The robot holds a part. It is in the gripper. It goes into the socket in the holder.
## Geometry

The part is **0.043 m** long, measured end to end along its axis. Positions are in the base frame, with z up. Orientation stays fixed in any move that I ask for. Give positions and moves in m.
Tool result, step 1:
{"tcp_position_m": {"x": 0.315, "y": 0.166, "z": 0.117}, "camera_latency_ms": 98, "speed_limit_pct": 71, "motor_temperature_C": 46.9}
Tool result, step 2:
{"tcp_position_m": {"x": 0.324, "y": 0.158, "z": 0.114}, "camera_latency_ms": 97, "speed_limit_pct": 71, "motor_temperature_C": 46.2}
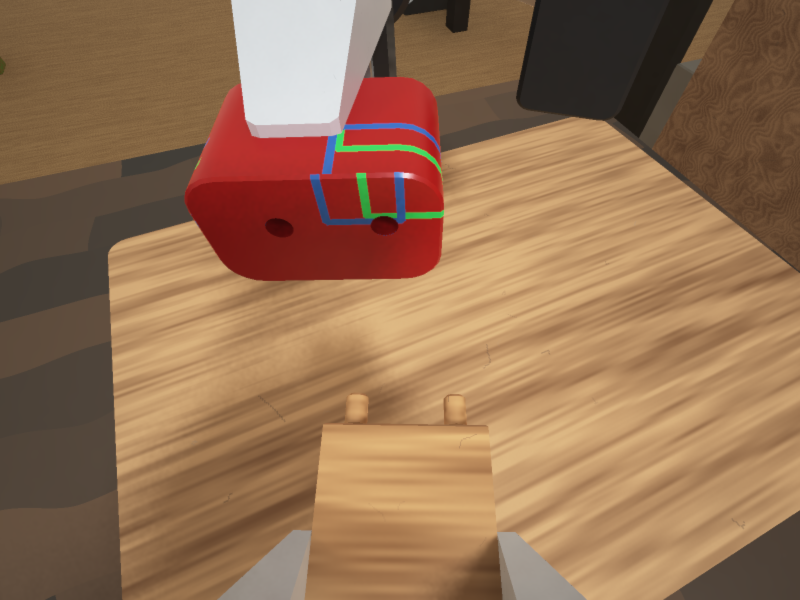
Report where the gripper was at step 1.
{"x": 0.315, "y": 0.166, "z": 0.117}
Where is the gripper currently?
{"x": 0.324, "y": 0.158, "z": 0.114}
